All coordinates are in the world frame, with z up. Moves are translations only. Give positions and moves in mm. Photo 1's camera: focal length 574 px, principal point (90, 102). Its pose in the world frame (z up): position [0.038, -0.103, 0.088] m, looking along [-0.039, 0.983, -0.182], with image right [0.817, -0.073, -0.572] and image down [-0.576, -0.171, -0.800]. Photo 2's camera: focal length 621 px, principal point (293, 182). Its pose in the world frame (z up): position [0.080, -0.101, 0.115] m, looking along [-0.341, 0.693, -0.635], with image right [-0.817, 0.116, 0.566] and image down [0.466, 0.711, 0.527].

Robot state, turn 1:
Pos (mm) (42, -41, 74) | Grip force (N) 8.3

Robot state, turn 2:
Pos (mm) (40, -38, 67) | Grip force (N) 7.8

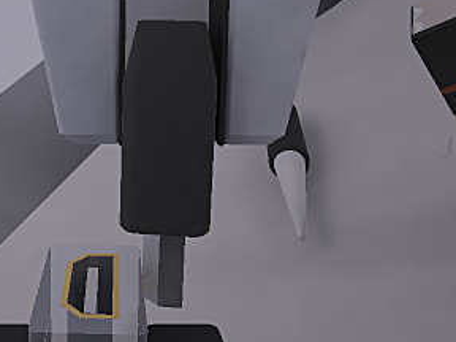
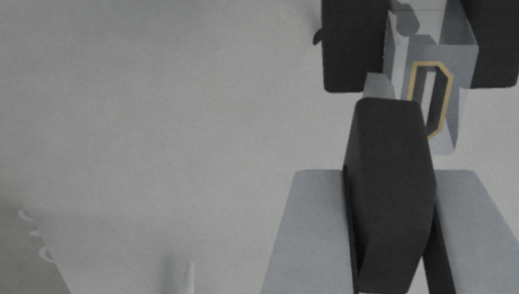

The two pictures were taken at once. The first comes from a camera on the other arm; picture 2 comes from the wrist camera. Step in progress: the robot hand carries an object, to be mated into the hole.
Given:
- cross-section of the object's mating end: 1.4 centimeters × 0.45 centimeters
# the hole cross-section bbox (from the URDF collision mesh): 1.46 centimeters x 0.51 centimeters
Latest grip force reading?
7.8 N

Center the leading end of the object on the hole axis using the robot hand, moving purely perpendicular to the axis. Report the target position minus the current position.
(-7, 0, 5)

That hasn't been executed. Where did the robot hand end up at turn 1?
(42, -41, 74)
